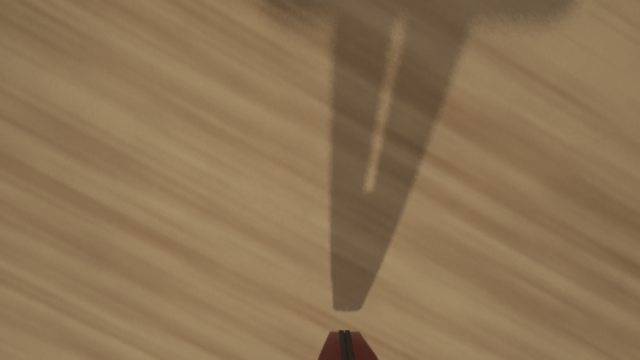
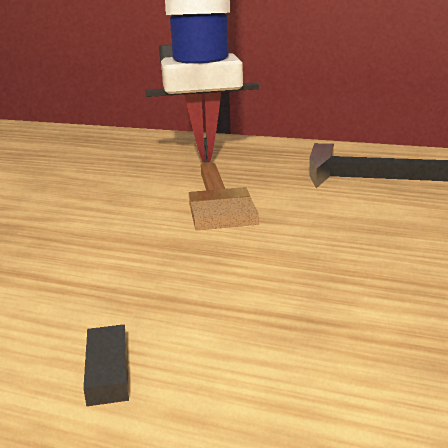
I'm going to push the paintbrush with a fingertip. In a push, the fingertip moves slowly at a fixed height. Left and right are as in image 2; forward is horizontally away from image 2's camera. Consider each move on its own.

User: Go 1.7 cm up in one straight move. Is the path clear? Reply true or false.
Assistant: true

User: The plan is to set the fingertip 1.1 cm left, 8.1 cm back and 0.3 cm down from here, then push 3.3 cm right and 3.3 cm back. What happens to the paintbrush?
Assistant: It slides, and turns clockwise by about 15° (seen from above).

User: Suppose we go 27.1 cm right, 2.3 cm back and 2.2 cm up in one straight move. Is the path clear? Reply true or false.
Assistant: false

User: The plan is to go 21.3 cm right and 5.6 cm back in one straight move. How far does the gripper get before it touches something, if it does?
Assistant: About 12.0 cm

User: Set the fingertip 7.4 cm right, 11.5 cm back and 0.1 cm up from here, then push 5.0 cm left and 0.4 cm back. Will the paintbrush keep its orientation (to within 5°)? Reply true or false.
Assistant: true

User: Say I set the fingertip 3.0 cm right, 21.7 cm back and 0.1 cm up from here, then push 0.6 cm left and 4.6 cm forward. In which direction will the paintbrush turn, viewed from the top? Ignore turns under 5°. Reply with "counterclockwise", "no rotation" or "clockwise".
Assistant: no rotation
